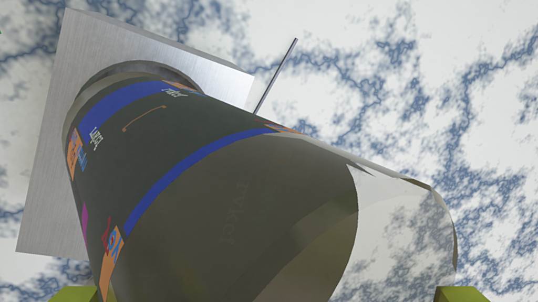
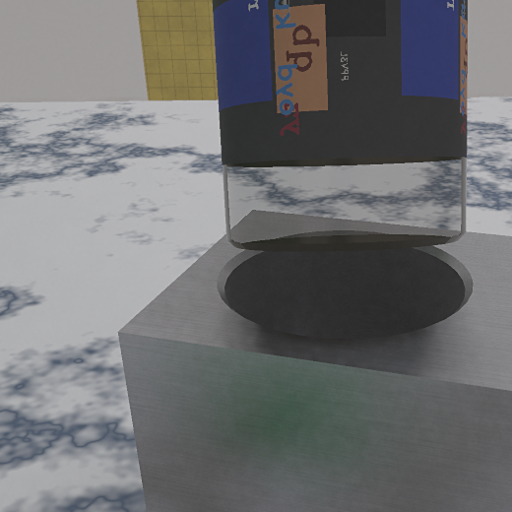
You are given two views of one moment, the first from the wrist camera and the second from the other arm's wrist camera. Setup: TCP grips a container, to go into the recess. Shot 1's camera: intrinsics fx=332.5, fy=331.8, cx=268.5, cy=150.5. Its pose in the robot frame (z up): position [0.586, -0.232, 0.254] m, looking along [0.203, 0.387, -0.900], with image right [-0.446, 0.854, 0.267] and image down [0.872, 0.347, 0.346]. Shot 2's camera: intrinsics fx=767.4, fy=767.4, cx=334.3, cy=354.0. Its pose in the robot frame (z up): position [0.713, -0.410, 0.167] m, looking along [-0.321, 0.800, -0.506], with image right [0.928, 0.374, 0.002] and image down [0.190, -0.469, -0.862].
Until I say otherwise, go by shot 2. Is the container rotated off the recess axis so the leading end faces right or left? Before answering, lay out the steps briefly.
Leading end at (346, 241)
50 mm back along its center line: (340, 47)
If it were straight, that would be at (348, 47)
The difference has a component of 7.4 px left
At about 4.0 px/mm, that's 7.4 / 4.0 = 1.8 mm
Its tail end leans asin(1.8 / 50) = 2° that way, so its leading end points right
Answer: Right

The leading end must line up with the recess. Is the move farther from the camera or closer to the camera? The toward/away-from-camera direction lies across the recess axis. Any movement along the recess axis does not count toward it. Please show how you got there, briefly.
Shot 2: leading end at (346, 241), recess at (344, 277)
Shot 1: leading end at (138, 137), recess at (147, 130)
Let g be the gap along the axis, d the offset away from shot 2's camera, and s the offset to the right in shot 2
s ≈ 0.3 mm
In shot 2 it looks 9.5 mm out along the axis: 0.91 g + 0.42 d = 9.5
In shot 1 it looks -3.3 mm across the axis (right is positive): 0.98 d + 0.2 s = -3.3
Solving: g = 12.0 mm, d = -3.4 mm
Answer: Farther

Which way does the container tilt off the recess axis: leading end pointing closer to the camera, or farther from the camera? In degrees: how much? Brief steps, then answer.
If it were straight, the container would be seen about 68° from end-on
It's seen about 86° from end-on
Its tail end leans 86 - 68 = 18° farther from the camera, so its leading end points closer to the camera
Answer: 18 deg closer

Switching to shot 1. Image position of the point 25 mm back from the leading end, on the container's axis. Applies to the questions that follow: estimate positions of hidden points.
(152, 153)

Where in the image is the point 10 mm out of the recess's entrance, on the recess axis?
(145, 136)

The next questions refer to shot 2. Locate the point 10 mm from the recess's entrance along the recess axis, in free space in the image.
(345, 244)

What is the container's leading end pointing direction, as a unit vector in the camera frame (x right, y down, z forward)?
[0.03, 0.98, 0.21]

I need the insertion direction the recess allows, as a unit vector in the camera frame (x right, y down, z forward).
[0.00, 0.86, 0.51]

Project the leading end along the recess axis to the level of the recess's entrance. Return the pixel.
(345, 282)

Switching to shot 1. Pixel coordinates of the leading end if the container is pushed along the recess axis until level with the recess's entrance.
(140, 130)

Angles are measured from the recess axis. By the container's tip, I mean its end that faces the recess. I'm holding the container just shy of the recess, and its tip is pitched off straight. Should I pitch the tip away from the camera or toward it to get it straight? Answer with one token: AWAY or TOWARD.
TOWARD
